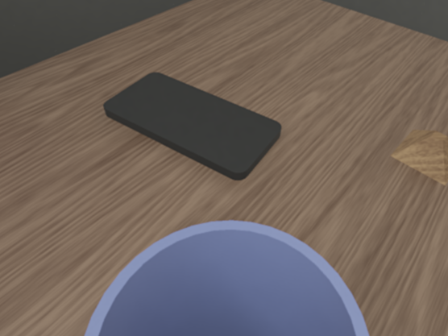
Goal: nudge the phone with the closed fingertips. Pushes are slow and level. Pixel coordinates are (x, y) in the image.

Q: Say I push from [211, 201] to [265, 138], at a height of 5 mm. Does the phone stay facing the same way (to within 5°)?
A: No.
